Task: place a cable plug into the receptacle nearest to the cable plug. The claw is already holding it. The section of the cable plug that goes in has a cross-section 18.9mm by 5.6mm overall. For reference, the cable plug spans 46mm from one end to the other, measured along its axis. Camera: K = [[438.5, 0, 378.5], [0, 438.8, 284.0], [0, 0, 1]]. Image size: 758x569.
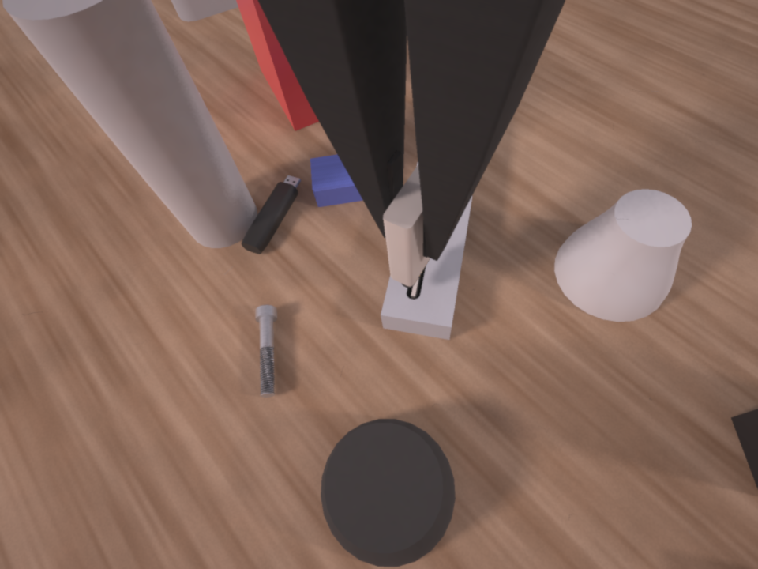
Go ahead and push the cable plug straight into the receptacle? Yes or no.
No. Roll the cable plug 17.7 degrees counterclockwise, as seen from its rear end. Then slide it straight in.

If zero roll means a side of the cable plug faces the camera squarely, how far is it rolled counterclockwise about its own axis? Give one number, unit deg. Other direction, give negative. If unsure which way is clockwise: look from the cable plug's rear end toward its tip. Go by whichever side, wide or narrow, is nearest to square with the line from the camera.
-29.0

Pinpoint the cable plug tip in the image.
(416, 269)

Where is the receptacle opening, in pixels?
(416, 279)

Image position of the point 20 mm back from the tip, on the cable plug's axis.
(415, 241)

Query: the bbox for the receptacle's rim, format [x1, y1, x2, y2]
[406, 260, 426, 299]

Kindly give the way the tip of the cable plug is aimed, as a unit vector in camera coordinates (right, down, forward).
[0.08, 0.47, 0.88]

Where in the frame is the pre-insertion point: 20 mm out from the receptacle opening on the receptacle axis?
(415, 254)

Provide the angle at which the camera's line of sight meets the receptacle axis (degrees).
28.7

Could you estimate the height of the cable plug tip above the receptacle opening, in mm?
8.5

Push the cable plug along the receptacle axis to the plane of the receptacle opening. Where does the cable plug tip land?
(416, 279)

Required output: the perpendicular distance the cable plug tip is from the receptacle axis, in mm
0.0
